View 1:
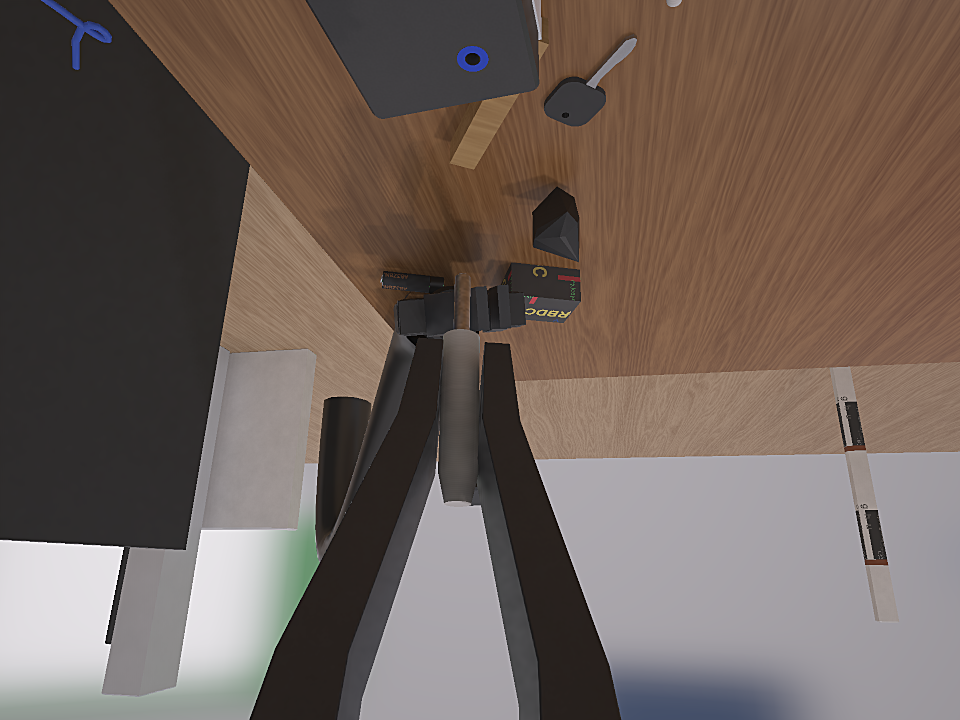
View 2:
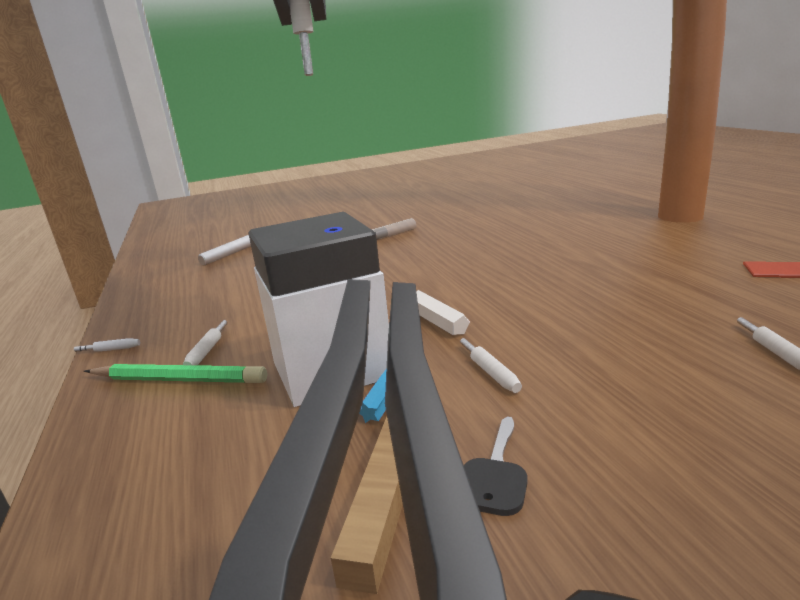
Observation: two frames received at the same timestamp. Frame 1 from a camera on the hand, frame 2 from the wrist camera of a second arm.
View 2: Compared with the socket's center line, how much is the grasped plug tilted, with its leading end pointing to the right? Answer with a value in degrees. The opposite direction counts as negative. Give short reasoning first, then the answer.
Leading end at (309, 75)
20 mm back along its center line: (302, 27)
If it were straight, that would be at (302, 27)
The difference has a component of 0.4 px to the right
At about 2.24 px/mm, that's 0.4 / 2.24 = 0.2 mm
Its rear end leans asin(0.2 / 20) = 1° that way, so its leading end points to the left
So: -1

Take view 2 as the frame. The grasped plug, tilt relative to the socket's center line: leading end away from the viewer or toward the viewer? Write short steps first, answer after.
If it were straight, the grasped plug would be seen about 89° from end-on
It's seen about 95° from end-on
Its rear end leans 95 - 89 = 6° away from the viewer, so its leading end points toward the viewer
So: toward

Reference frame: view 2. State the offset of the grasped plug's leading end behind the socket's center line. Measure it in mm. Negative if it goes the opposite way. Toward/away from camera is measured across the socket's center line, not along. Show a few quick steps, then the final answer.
View 2: leading end at (309, 75), socket at (333, 229)
View 1: leading end at (462, 276), socket at (472, 59)
Let g be the gap along the axis, d the offset away from view 2's camera, and s the offset to the right in view 2
s ≈ -1.0 mm
In view 2 it looks 71.2 mm out along the axis: 0.96 g + 0.27 d = 71.2
In view 1 it looks 49.5 mm out along the axis: 0.69 g - 0.72 d - 0.03 s = 49.5
Solving: g = 73.6 mm, d = 1.9 mm
So: 1.9
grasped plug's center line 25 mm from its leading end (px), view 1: (460, 363)
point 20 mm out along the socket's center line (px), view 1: (471, 113)
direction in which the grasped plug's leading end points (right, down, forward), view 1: [0.01, -0.91, 0.42]
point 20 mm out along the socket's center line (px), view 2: (327, 191)
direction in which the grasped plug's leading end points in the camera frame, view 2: [0.09, 0.94, 0.32]
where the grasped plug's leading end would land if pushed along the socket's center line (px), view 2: (331, 229)
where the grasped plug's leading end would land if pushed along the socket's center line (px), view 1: (469, 53)

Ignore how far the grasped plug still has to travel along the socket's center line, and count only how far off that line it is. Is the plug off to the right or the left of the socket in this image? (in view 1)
The left
